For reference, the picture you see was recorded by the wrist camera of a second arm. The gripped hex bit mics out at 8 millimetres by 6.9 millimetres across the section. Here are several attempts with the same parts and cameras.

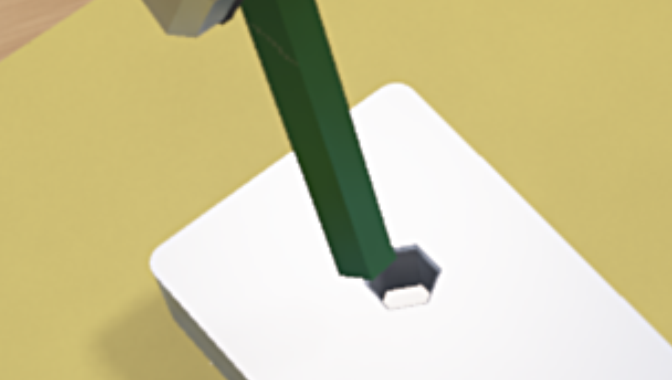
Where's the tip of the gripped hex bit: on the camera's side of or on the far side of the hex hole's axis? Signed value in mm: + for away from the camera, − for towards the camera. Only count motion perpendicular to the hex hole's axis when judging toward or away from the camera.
-2.0

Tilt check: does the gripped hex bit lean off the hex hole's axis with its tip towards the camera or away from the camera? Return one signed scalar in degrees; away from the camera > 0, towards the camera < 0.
-8

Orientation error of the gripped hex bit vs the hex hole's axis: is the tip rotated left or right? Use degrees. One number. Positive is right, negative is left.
4

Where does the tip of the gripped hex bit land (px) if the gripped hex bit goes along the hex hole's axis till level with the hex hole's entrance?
(372, 297)

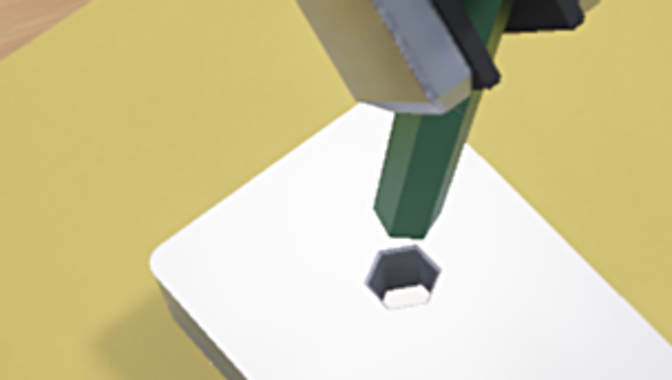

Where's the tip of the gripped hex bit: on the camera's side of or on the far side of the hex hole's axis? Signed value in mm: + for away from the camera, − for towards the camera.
0.9

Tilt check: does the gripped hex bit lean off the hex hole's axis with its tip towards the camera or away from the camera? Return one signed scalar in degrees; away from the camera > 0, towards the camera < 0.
12

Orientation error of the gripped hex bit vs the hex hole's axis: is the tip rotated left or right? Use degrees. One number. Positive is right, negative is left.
-9

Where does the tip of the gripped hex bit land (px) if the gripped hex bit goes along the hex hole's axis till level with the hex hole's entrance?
(415, 267)

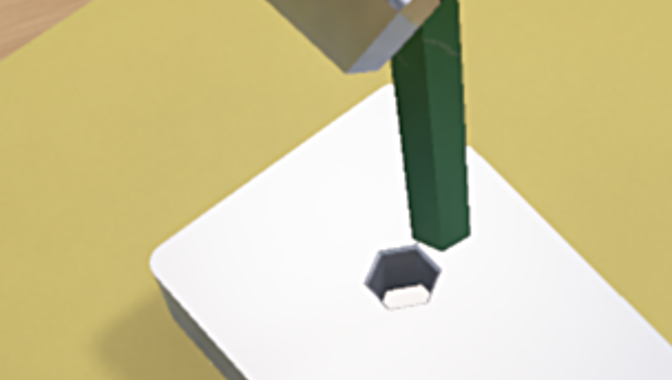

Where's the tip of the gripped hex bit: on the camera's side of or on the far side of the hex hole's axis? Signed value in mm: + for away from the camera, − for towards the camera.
0.2

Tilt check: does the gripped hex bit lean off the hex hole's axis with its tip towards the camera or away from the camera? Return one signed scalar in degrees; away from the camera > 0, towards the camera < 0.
2

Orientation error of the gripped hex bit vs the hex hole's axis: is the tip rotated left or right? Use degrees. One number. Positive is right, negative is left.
-1

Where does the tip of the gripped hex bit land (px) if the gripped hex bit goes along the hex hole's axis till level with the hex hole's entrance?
(446, 268)

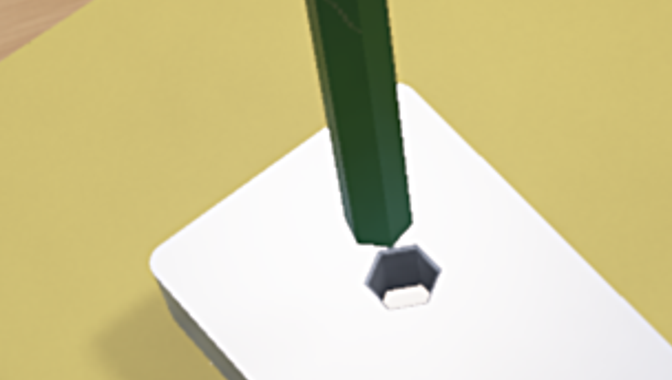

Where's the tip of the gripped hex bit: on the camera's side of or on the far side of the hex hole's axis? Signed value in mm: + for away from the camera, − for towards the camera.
-0.7

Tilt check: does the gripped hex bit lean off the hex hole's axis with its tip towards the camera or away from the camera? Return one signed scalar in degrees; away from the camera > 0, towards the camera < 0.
-4

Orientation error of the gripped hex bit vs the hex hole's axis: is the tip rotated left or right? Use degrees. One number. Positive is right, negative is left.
-1

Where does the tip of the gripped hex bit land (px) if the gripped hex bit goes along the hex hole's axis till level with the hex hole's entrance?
(390, 283)

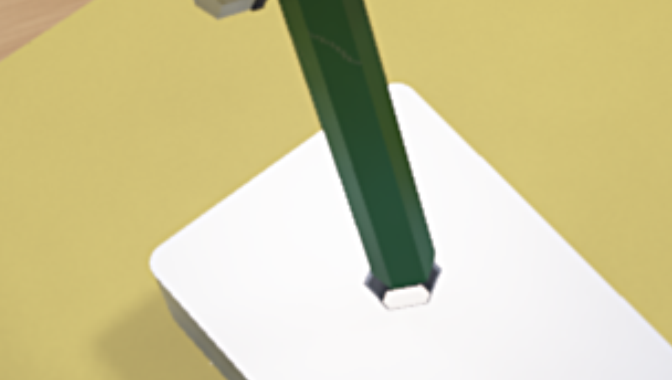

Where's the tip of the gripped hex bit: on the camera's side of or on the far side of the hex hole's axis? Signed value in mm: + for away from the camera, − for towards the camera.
-1.5

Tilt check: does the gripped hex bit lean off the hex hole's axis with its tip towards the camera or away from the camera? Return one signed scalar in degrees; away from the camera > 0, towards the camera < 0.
-9

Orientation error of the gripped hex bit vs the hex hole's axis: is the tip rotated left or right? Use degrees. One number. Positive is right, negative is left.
5

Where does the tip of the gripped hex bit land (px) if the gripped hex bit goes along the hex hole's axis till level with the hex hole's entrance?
(408, 286)

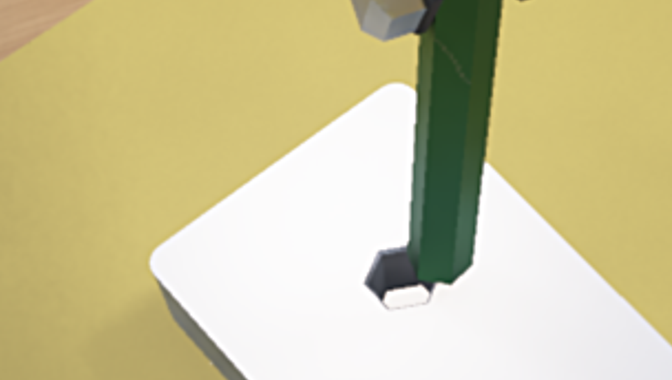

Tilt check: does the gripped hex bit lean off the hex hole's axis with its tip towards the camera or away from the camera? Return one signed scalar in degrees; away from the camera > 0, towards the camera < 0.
-4

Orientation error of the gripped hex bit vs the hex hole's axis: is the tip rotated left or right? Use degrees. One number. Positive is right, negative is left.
-7

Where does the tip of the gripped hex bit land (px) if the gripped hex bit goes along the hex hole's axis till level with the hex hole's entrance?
(441, 271)

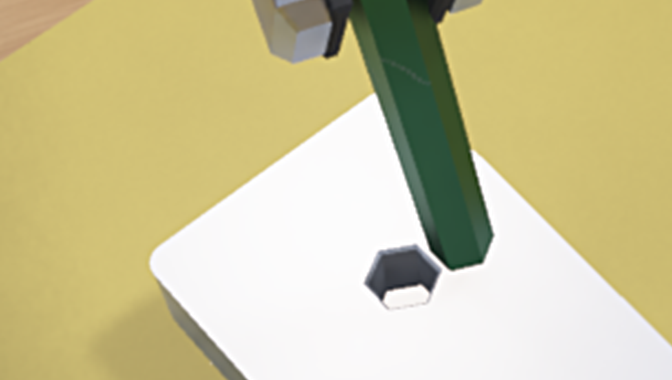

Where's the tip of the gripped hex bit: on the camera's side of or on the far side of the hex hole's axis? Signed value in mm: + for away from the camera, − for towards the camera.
1.1

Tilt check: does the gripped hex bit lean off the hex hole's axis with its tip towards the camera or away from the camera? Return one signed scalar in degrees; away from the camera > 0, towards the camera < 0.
-1

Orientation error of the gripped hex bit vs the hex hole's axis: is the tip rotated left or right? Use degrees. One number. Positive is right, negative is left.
6

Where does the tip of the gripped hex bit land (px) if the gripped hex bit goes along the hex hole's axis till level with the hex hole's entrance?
(464, 259)

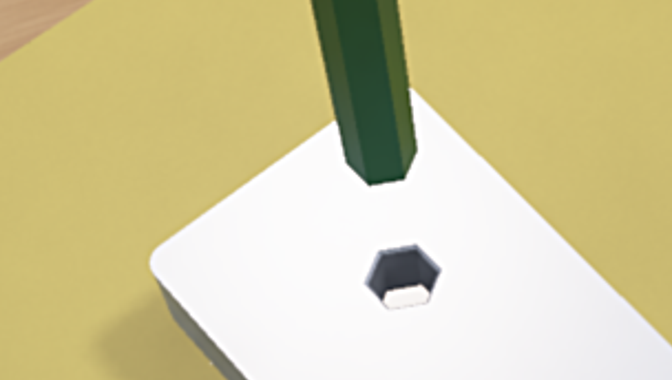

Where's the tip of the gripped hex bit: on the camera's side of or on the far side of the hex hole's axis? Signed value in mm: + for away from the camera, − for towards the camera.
0.0

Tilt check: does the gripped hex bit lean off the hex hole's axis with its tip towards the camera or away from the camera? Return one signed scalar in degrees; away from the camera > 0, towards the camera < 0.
0

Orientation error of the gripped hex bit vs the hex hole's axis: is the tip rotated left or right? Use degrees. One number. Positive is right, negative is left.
0

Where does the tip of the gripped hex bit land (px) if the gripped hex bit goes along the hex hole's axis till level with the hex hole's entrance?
(402, 276)
